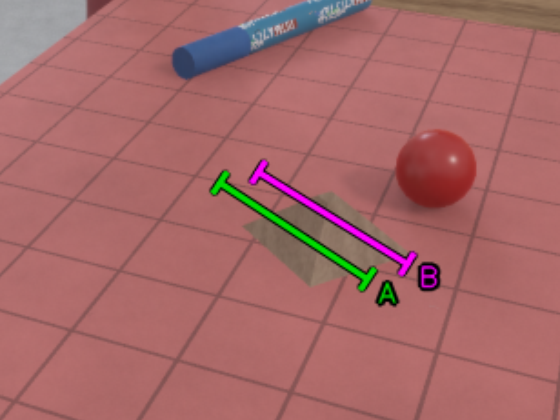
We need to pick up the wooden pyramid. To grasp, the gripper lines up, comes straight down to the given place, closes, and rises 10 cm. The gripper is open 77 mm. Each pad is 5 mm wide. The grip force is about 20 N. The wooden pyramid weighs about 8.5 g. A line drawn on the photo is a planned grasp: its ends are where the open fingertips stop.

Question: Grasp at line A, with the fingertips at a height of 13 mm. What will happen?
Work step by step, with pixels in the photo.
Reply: Open fingertips: (219, 182) and (367, 279)
Way in: clear.
Between the pads: nothing. They close 6 mm short of it.
Answer: The fingers miss it, and close on air.
